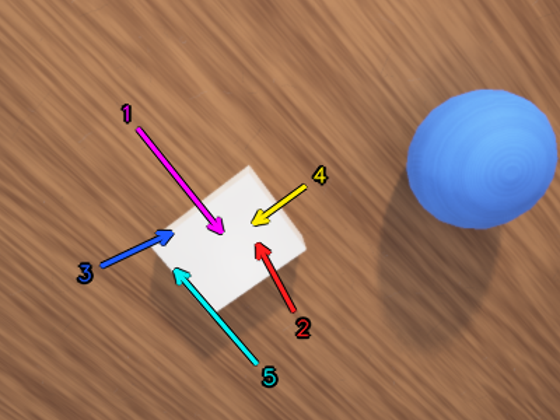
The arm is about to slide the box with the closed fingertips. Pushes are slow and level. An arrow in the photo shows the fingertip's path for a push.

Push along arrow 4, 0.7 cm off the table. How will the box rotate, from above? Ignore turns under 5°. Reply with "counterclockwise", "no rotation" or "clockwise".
no rotation
